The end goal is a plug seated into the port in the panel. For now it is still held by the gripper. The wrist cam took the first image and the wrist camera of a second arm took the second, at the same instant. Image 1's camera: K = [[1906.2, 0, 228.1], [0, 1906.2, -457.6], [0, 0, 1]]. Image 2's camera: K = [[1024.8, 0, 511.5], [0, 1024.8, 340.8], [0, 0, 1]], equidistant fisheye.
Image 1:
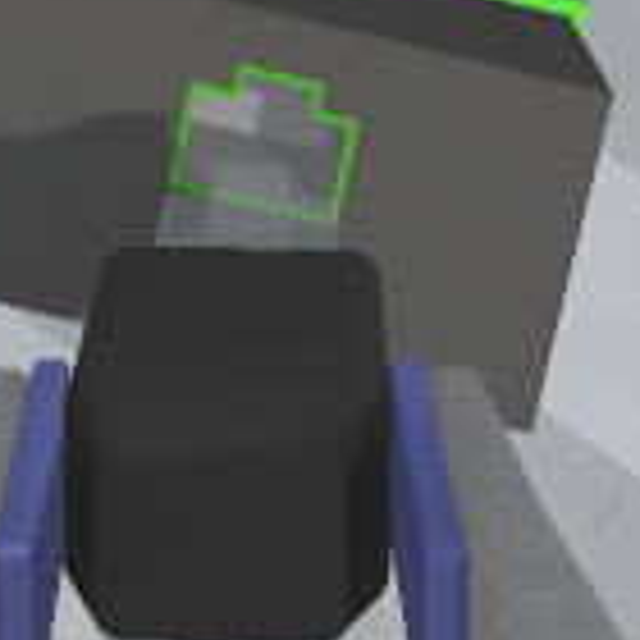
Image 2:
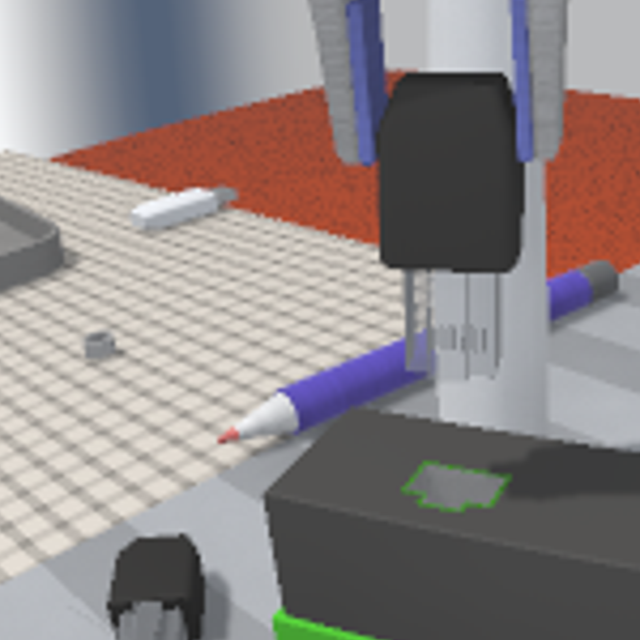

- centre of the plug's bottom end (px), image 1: (251, 241)
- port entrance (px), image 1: (263, 153)
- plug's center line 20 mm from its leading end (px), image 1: (237, 381)
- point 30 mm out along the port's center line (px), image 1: (259, 315)
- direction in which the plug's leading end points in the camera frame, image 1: [0.05, -0.04, 1.00]
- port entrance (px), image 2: (456, 484)
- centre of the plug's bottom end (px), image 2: (454, 364)
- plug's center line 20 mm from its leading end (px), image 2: (452, 218)
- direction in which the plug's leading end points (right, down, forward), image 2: [-0.01, 0.91, 0.41]
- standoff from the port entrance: 19 mm
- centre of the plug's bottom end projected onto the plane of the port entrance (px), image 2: (460, 486)
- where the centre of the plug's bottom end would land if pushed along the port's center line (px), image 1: (254, 148)
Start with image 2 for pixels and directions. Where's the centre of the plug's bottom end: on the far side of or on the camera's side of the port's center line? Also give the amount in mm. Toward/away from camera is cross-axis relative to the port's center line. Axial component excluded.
1 mm to the camera's side
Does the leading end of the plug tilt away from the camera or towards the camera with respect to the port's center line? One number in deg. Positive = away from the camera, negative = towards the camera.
-1
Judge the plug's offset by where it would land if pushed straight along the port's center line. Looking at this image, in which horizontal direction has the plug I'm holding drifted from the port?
To the right.
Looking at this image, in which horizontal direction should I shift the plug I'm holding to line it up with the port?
To the left.
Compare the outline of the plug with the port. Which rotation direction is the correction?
Clockwise
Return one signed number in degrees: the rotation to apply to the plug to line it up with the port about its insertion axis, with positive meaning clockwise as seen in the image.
13
